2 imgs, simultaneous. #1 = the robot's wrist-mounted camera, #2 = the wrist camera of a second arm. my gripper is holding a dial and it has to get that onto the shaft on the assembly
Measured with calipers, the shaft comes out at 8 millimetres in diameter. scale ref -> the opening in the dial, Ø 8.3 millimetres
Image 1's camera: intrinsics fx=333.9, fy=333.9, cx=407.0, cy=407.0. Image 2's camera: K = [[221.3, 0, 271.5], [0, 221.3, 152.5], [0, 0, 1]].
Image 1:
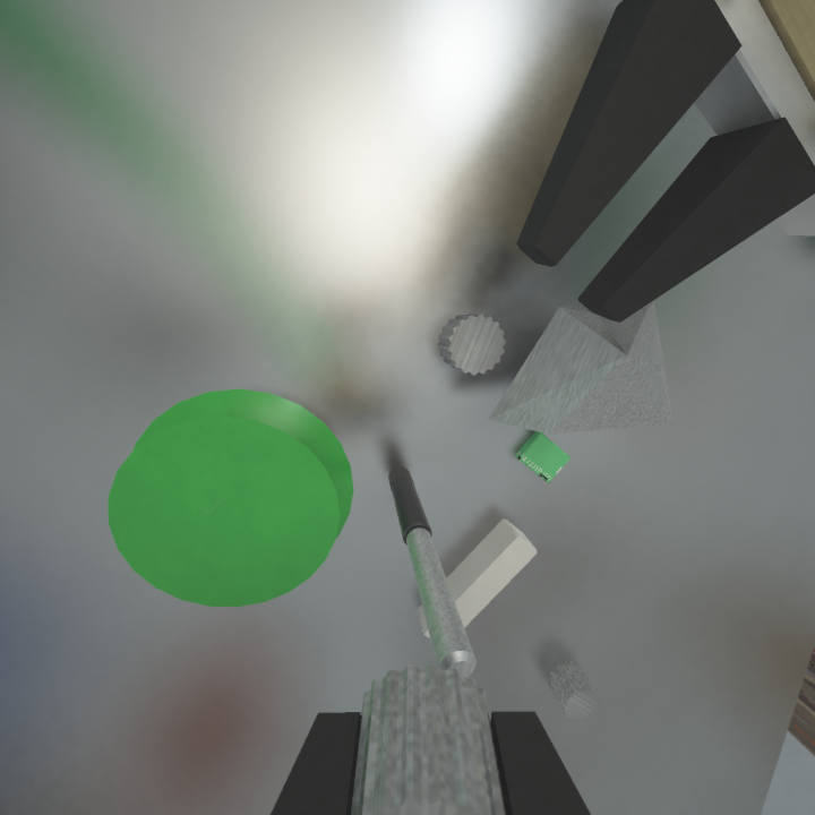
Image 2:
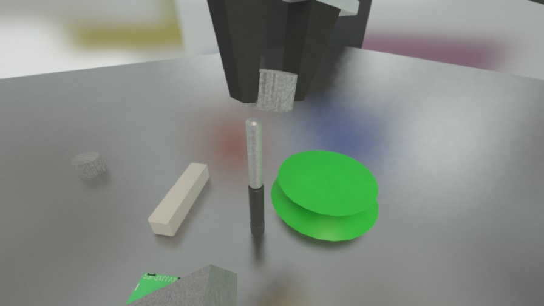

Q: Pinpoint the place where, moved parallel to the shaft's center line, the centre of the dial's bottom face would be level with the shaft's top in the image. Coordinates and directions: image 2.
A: [269, 117]
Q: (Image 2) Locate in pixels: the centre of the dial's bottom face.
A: [269, 106]
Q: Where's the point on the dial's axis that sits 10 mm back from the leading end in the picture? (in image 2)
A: [272, 85]
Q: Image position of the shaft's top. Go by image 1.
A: [459, 671]
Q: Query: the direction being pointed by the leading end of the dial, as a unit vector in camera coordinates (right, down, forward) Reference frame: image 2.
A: [-0.11, 0.91, 0.41]
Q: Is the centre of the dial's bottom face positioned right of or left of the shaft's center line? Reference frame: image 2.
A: Right
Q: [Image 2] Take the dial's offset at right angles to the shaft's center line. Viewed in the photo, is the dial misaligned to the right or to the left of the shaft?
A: Right
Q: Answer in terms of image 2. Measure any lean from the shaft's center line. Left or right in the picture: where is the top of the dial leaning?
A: Right
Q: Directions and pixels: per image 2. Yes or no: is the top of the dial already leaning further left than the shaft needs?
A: no
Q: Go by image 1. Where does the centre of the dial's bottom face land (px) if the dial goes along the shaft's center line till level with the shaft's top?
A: [418, 672]
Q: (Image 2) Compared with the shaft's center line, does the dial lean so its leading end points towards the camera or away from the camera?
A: Towards
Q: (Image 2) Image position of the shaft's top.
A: [253, 119]
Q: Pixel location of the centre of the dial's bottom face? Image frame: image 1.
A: [424, 705]
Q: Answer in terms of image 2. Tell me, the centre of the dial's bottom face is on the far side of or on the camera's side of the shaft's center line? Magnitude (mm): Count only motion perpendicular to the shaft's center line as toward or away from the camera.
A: Far side, 3 mm
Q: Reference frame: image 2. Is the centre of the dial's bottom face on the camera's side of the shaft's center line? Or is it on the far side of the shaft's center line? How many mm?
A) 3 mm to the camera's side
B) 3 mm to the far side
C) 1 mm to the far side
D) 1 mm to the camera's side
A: B
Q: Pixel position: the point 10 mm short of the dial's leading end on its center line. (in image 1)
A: [427, 783]
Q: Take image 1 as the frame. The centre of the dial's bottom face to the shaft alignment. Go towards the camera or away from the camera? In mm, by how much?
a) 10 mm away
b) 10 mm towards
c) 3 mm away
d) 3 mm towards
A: c
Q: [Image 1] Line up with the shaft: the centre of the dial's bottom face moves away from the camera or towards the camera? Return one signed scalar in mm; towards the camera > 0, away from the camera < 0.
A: -3
